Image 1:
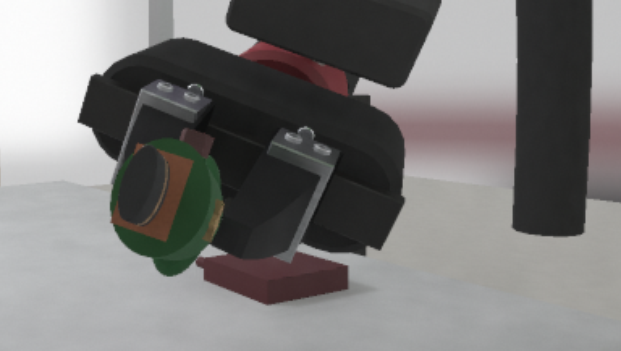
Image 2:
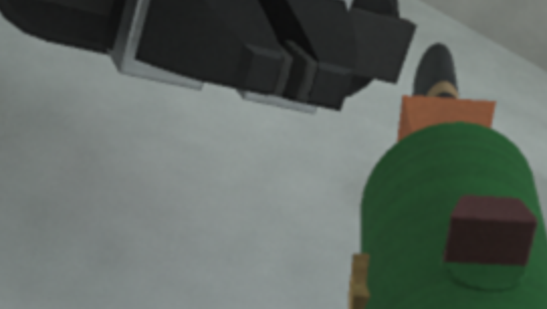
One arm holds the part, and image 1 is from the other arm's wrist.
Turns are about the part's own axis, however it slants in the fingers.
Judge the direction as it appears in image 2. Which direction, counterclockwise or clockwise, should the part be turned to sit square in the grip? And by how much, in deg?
counterclockwise, 5°

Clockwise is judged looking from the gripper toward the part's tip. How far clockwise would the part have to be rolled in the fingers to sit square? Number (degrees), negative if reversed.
-5

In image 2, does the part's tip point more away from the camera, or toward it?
away
